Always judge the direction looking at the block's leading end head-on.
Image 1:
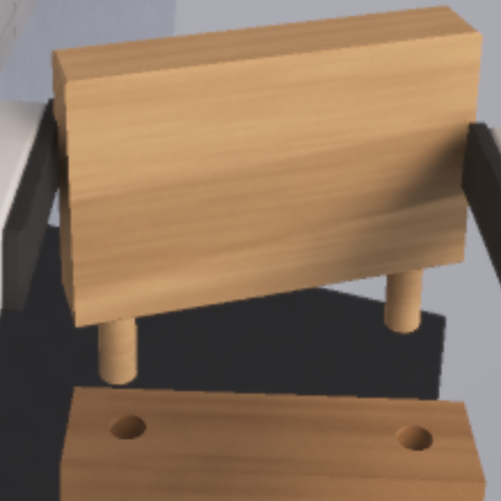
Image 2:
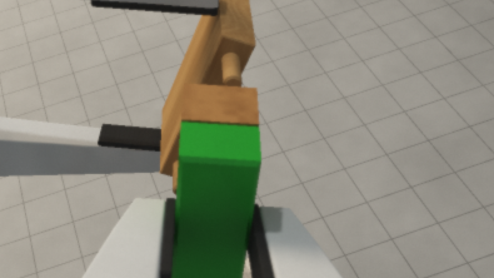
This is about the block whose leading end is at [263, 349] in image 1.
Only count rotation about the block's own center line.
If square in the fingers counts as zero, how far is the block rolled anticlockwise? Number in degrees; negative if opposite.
-17
